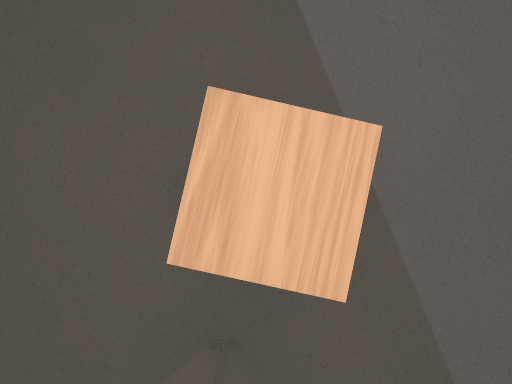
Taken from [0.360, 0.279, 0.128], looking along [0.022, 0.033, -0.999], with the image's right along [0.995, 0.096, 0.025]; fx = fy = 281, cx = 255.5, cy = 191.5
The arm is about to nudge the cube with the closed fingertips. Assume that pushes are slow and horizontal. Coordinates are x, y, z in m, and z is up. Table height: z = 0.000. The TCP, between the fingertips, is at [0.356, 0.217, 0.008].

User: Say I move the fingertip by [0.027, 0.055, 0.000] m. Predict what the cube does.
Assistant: It slides, and turns counterclockwise by about 20° (seen from above).

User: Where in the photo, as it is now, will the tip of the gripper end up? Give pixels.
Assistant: [300, 223]

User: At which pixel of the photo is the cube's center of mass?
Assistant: [269, 195]

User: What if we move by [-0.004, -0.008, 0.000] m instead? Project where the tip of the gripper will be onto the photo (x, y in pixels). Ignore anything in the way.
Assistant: [213, 367]

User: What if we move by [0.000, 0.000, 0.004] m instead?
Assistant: [224, 353]

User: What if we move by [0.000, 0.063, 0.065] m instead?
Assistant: [229, 193]
